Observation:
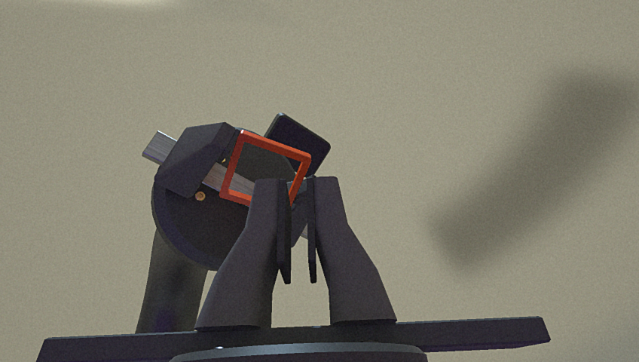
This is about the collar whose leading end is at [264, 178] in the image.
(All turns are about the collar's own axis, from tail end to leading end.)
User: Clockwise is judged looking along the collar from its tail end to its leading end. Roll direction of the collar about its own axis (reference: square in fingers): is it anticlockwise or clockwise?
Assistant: clockwise

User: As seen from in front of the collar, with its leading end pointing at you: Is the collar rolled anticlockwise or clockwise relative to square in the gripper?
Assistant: anticlockwise

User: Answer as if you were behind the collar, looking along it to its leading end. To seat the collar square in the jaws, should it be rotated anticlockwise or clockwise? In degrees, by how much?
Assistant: anticlockwise, 13°
